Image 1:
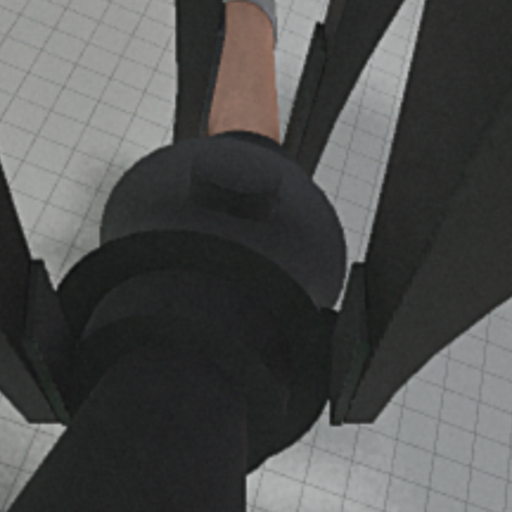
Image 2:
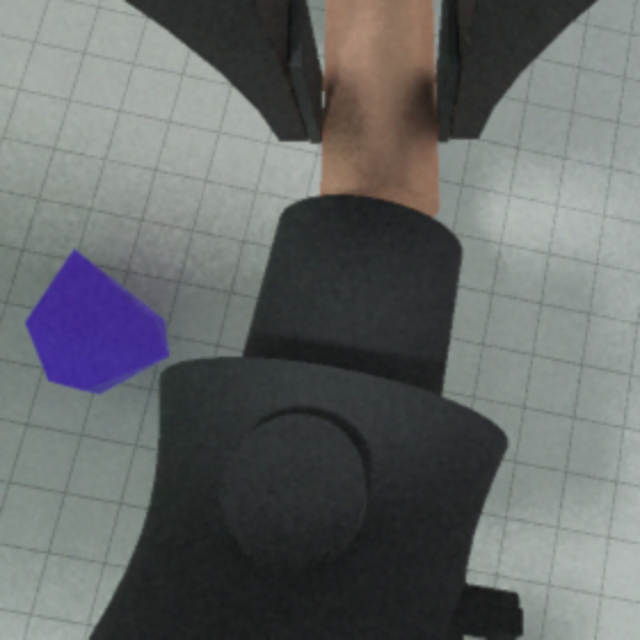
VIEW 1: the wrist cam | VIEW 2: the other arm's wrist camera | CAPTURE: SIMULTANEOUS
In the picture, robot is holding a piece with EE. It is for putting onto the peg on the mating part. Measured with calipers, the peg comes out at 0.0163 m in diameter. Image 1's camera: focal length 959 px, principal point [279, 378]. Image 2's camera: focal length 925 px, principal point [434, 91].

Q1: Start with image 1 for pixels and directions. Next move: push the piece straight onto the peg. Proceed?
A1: No. Tilt the piece's tail end 9 deg right and 8 deg farther from the camera, pivoting on its leading end. Move the piece 6.7 mm farther from the camera. Then push it straight on.
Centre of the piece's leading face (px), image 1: [243, 192]
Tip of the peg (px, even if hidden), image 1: [241, 204]
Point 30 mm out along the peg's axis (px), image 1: [242, 311]
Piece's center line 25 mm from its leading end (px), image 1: [219, 264]
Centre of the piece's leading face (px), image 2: [371, 237]
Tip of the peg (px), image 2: [380, 209]
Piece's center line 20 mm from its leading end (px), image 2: [338, 396]
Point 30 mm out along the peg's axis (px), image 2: [380, 444]
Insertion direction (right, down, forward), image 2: [-0.03, -0.89, 0.45]
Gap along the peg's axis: 6.2 mm
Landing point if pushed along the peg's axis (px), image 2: [371, 191]
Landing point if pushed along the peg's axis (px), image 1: [242, 173]
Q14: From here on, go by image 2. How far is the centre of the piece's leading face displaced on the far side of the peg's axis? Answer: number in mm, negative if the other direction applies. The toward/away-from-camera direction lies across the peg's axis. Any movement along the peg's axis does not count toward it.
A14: -6.7
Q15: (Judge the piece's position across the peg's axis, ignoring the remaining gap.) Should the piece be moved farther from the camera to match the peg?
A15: Yes
